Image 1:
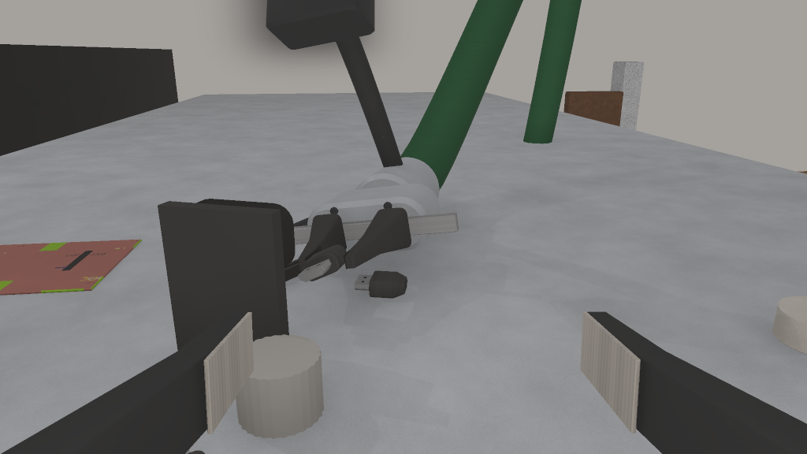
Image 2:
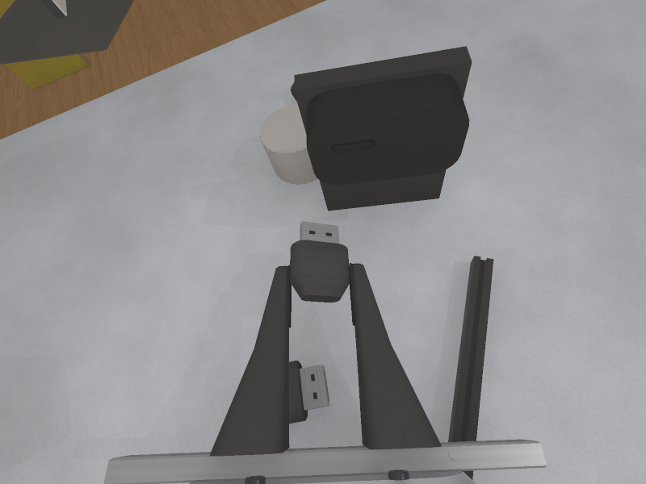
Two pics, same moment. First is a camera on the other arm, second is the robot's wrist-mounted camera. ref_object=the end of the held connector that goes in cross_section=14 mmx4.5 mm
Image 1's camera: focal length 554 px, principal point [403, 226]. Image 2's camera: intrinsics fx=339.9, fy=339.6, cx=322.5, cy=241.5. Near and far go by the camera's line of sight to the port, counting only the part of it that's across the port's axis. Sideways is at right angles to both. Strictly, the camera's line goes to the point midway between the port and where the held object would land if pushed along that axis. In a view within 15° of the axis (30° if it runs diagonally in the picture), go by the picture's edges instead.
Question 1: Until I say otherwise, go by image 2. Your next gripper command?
Twist the held connector 26.9 deg counterclockwise, as seen from its tail end. Shift the held connector 13 mm right and 28 mm closer to the camera. Then push it straight in.
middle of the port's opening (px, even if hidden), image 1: [264, 226]
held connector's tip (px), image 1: [311, 274]
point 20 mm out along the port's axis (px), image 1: [285, 214]
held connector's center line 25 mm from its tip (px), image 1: [331, 256]
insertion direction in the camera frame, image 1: [-0.26, 0.29, -0.92]
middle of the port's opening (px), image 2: [352, 147]
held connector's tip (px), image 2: [318, 226]
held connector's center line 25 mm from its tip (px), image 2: [320, 290]
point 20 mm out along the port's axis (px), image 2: [357, 200]
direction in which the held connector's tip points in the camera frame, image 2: [-0.04, -0.88, 0.47]
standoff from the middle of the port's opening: 12 mm
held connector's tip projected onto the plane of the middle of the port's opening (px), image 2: [317, 199]
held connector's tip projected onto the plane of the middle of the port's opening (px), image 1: [300, 284]
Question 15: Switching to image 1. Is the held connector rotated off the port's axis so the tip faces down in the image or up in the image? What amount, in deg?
down, 0.4 deg
